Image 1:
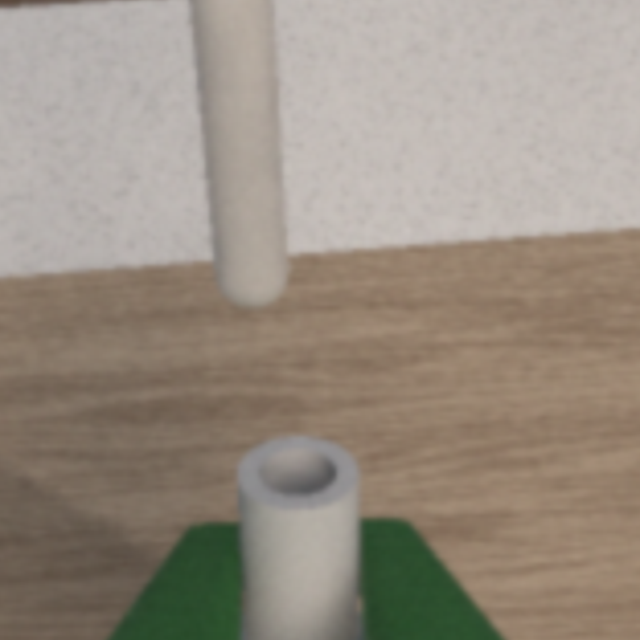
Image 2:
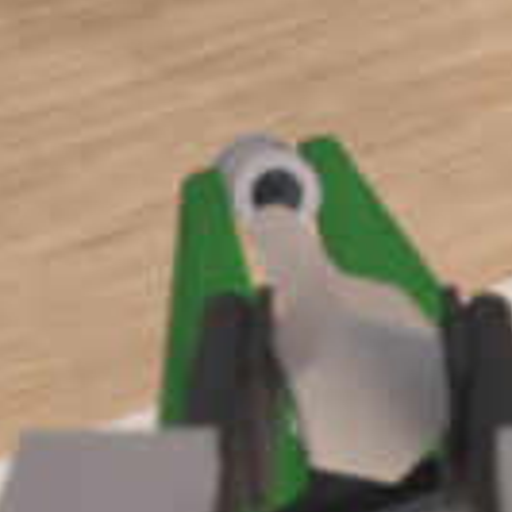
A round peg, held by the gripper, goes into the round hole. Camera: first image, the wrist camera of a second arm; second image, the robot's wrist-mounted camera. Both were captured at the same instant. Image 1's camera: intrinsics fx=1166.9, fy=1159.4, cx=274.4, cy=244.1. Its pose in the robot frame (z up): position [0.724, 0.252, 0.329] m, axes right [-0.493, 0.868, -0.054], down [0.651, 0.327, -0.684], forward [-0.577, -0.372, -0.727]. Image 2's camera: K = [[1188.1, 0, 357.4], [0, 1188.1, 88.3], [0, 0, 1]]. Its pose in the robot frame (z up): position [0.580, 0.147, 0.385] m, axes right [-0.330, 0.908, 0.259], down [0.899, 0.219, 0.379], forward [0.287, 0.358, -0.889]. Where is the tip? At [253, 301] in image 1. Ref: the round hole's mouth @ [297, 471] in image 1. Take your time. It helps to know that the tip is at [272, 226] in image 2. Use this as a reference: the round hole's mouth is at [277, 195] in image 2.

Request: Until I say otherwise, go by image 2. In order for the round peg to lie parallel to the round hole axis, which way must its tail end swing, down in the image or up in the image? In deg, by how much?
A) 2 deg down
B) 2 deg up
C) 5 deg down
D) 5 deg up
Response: D

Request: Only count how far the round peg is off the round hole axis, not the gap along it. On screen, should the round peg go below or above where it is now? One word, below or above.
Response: above
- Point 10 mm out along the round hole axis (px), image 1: [296, 402]
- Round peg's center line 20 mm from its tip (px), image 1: [241, 138]
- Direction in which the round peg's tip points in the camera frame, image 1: [0.05, 0.87, 0.50]
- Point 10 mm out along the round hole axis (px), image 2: [285, 202]
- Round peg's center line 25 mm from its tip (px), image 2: [297, 268]
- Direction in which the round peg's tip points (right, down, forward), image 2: [-0.20, -0.11, 0.97]
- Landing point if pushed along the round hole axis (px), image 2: [253, 207]
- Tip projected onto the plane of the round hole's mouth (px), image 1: [260, 476]

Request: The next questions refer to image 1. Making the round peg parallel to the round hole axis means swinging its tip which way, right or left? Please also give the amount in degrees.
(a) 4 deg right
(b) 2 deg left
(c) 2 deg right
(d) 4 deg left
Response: b

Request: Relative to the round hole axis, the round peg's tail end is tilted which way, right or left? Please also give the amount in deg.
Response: 2 deg left
